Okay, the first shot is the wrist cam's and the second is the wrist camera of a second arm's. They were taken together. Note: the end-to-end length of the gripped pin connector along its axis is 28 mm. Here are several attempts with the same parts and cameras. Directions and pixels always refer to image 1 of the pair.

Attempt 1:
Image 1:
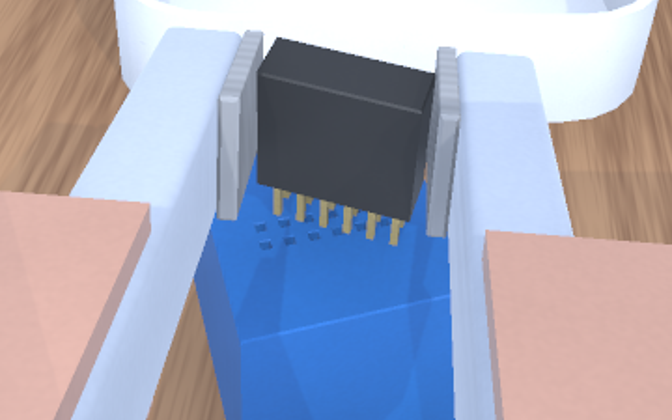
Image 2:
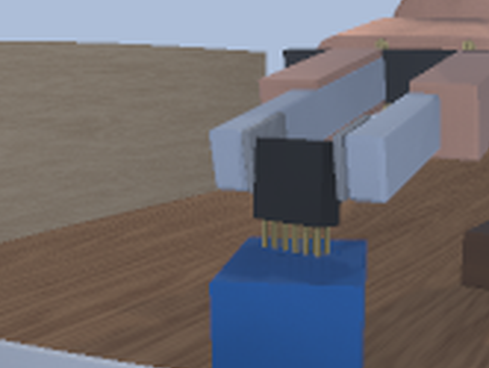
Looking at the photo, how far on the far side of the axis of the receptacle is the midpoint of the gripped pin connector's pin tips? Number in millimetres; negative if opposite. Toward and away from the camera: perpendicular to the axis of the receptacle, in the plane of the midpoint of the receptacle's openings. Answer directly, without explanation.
+0.9

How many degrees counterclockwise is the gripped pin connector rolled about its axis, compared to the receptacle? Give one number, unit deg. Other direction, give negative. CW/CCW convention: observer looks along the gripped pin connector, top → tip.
-33.6

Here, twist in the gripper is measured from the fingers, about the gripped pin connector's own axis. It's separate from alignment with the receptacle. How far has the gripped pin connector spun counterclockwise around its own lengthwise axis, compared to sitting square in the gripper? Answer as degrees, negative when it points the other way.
-12.6

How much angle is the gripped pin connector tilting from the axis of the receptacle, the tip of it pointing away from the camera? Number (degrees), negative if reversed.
+3.0

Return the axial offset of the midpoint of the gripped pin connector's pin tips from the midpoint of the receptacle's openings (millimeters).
0.4 mm

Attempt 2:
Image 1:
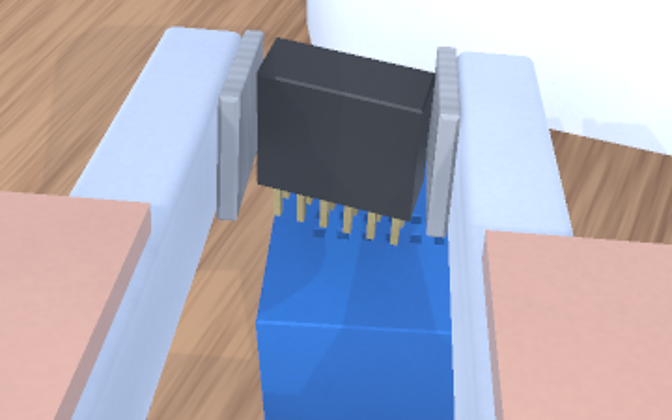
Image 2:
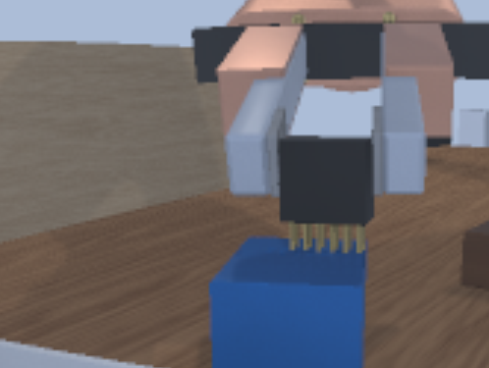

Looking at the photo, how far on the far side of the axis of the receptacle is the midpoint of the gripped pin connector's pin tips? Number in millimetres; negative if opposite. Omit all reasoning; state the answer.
+0.6

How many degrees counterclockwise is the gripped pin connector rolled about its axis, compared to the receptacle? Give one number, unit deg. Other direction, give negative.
-12.1

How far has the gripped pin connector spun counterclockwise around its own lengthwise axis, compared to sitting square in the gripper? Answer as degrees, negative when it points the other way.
-12.1

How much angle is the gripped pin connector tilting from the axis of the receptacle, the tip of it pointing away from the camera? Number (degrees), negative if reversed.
-2.0

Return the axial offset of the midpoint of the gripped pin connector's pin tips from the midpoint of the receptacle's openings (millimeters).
1.0 mm

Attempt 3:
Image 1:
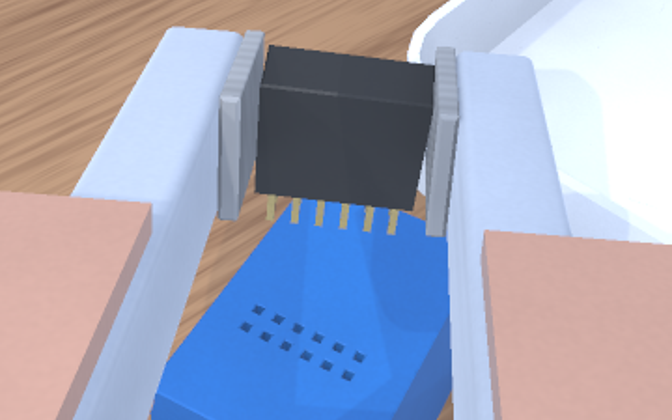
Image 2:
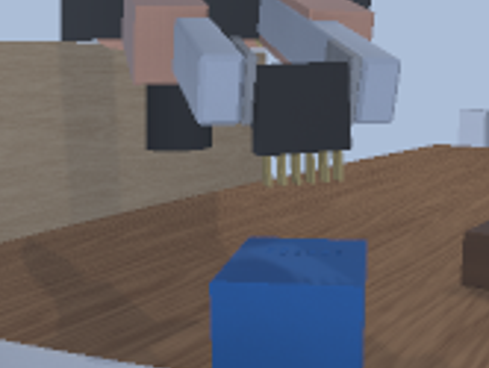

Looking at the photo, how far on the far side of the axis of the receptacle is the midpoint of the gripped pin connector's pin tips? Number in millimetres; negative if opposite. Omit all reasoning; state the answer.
+8.4

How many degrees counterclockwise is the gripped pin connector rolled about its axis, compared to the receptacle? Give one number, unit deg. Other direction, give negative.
+23.4

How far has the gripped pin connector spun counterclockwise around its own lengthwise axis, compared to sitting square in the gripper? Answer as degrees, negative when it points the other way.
0.0

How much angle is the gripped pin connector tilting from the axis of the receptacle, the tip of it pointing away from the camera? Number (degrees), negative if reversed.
+1.7

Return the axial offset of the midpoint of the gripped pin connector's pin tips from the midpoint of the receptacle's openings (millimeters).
19.0 mm

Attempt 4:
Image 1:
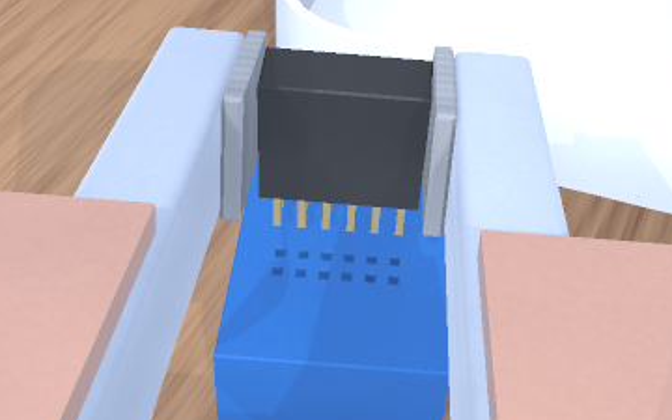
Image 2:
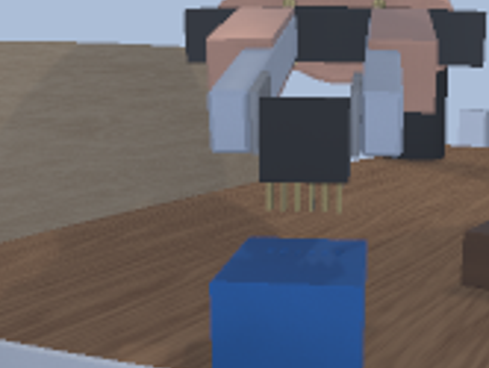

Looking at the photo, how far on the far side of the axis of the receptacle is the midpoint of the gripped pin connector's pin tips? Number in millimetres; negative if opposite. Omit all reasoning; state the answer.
0.0

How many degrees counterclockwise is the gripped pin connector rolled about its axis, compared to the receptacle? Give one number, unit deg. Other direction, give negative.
0.0

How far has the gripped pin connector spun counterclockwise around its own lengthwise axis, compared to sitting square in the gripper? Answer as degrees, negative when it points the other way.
0.0

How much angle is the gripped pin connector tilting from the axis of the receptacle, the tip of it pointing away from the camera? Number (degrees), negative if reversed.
0.0

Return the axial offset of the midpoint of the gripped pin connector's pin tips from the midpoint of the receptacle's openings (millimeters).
10.8 mm

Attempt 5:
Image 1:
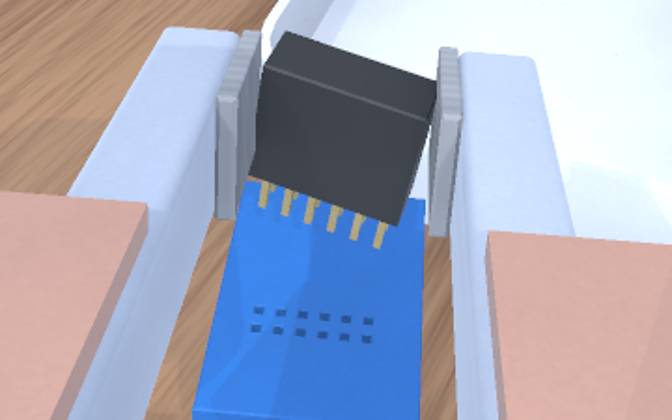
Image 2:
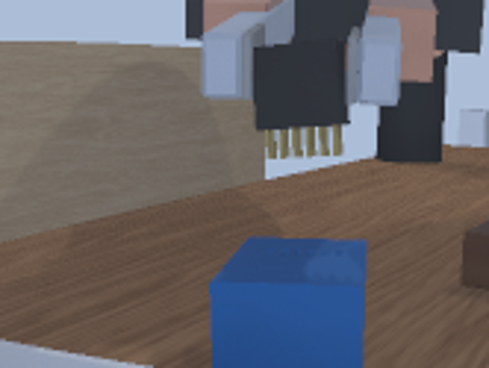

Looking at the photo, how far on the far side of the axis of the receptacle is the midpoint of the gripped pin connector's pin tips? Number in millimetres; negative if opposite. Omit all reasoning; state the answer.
0.0

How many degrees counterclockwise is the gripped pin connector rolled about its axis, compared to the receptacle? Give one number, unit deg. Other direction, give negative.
-13.3

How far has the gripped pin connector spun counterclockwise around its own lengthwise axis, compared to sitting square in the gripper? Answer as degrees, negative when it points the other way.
-13.5

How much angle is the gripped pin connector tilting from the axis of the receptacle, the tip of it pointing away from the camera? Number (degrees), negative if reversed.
+3.7

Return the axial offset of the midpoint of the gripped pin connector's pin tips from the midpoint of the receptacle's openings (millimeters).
24.2 mm

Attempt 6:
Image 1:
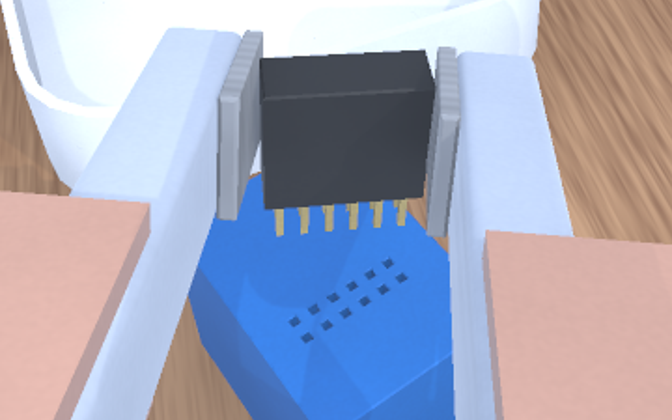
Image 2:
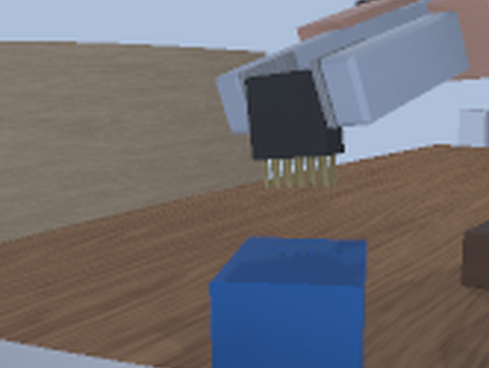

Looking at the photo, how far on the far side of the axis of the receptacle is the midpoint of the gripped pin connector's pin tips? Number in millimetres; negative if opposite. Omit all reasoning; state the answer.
+2.0

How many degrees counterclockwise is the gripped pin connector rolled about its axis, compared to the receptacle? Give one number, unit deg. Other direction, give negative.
-26.9

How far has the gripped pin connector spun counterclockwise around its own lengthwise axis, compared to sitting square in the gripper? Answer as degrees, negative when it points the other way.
+11.9

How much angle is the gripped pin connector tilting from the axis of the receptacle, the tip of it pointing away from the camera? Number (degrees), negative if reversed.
-1.5

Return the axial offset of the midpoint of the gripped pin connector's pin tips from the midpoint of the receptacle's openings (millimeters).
17.1 mm
